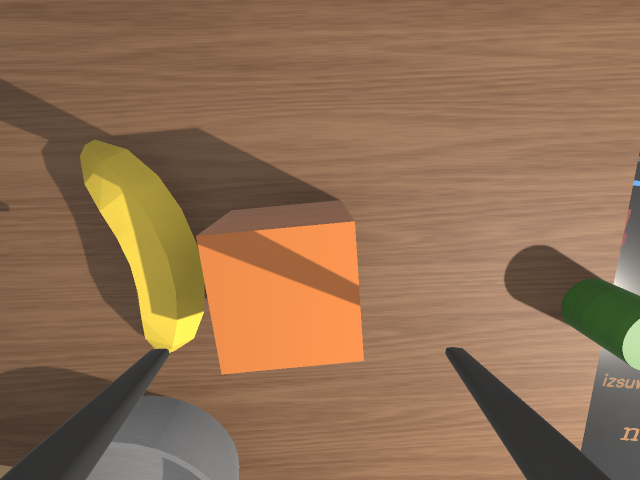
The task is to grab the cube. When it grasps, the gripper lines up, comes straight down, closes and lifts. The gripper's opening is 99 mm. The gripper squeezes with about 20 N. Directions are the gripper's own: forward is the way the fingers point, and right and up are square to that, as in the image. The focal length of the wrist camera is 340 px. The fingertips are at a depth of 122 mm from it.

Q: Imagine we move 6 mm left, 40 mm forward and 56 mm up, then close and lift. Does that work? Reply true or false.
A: false

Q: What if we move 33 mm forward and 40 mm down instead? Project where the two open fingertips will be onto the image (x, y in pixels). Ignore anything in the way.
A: (204, 389) and (410, 387)

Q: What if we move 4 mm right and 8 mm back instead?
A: (171, 366) and (465, 364)

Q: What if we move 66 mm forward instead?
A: (218, 283) and (399, 283)

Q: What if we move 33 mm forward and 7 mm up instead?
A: (196, 295) and (418, 295)
